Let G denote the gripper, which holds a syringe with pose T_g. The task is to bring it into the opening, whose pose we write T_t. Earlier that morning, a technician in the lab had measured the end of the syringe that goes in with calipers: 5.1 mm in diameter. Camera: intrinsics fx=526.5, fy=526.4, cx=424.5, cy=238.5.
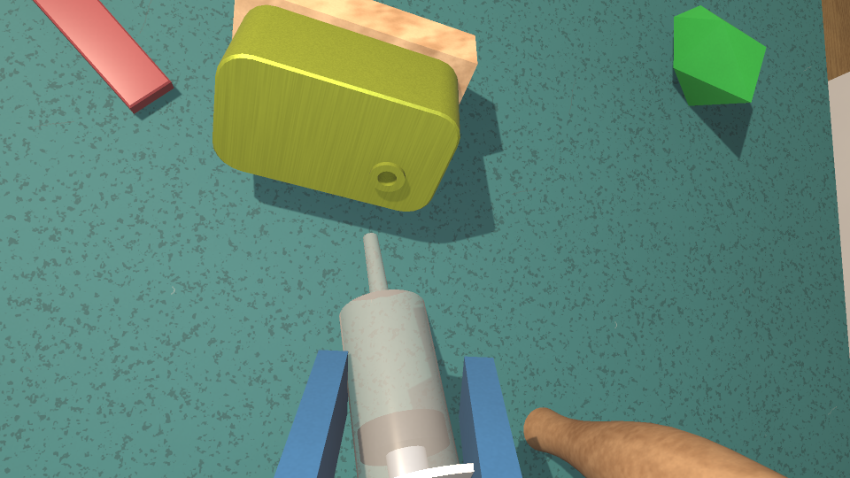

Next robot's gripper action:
Swing the syringe's tail end 13° to the left and 5° toward the viewer, pivoting on its tip. Shift the syringe 3 mm to the right. Then push it straight in.
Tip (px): (370, 237)
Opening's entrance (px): (387, 178)
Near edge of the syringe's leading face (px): (370, 232)
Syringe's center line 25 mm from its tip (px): (383, 315)
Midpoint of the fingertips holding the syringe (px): (405, 380)
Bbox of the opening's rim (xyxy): [377, 171, 396, 186]
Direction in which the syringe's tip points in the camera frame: [-0.19, -0.80, 0.57]
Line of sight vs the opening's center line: 42°
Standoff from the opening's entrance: 25 mm
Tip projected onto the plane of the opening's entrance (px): (377, 178)
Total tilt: 14°
